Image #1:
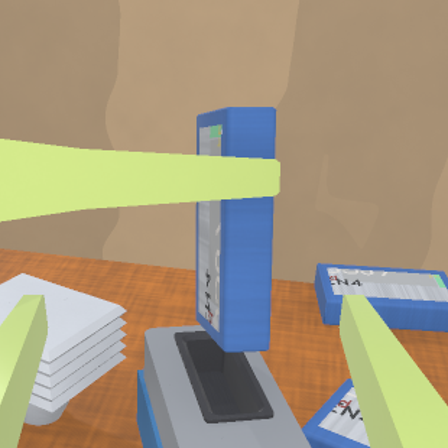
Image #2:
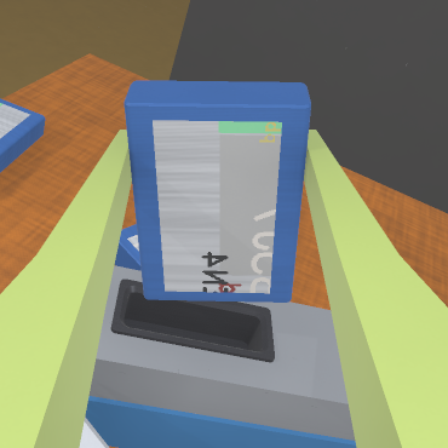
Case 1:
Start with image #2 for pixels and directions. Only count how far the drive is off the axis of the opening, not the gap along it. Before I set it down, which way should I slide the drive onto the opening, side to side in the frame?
Left

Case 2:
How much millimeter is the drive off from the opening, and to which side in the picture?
3 mm to the right

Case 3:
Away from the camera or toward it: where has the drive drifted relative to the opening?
Away from it

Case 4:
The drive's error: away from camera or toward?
Away from the camera.

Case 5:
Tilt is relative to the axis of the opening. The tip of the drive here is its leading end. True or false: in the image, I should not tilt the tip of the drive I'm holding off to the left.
False

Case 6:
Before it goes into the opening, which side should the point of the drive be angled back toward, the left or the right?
It should be angled back toward the left.

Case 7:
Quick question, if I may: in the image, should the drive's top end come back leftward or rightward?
It should come back 15.9° rightward.

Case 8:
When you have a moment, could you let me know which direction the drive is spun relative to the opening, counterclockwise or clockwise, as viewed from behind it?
Clockwise

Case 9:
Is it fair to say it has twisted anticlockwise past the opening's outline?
No

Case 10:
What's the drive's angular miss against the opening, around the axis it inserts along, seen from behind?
1.6 degrees clockwise

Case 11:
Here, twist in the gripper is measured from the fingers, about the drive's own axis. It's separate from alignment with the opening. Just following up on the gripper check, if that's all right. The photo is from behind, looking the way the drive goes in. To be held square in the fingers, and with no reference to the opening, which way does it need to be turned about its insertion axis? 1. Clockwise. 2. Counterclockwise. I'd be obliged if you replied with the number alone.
2

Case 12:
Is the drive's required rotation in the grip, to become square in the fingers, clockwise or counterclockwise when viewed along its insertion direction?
Counterclockwise
